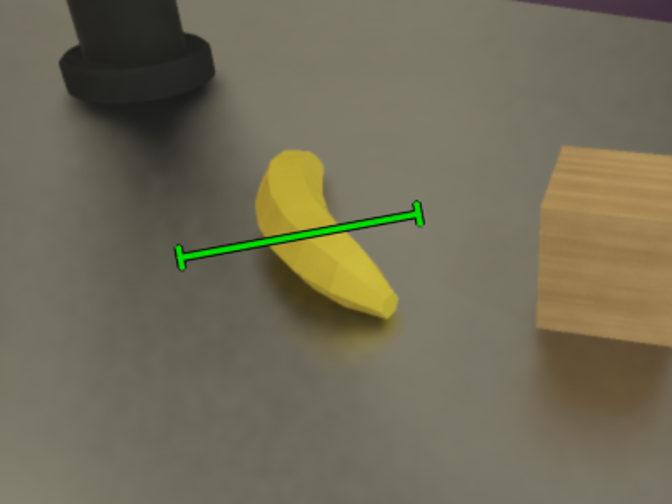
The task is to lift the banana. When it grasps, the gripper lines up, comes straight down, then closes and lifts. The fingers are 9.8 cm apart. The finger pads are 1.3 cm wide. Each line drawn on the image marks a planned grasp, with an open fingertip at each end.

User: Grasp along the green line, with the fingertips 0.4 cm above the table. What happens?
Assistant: It's held firmly, and lifts cleanly.
